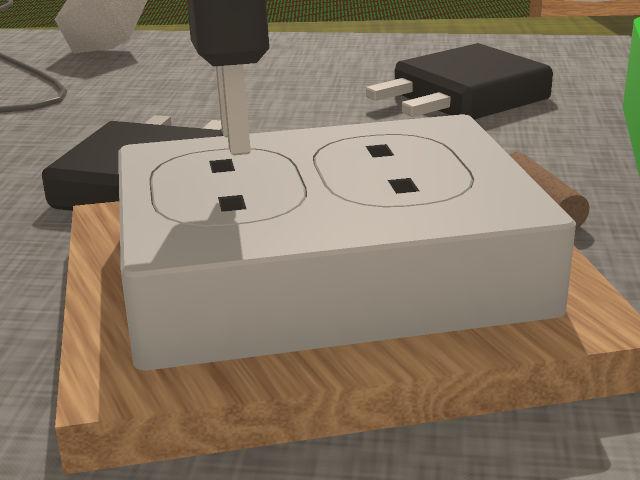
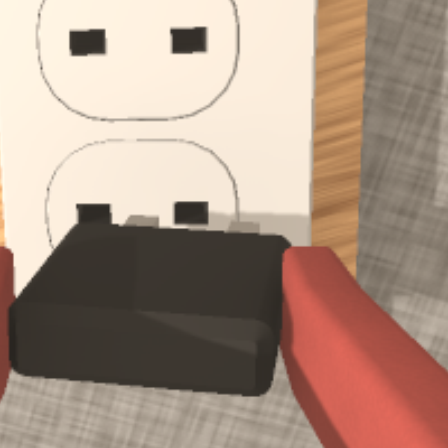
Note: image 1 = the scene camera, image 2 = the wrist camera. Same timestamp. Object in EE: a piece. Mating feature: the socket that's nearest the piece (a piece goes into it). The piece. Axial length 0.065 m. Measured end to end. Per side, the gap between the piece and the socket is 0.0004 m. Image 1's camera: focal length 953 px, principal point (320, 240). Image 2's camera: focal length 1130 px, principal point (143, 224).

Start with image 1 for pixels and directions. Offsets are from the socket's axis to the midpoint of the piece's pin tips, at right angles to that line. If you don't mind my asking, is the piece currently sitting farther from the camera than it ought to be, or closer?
closer
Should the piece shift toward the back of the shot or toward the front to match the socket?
Toward the back
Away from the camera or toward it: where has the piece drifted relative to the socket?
Toward it
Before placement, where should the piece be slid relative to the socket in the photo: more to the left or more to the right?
It should be slid more to the left.
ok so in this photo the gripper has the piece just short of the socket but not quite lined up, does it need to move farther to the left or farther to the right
farther to the left
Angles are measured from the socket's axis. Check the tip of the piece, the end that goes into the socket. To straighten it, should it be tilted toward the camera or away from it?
Away from it
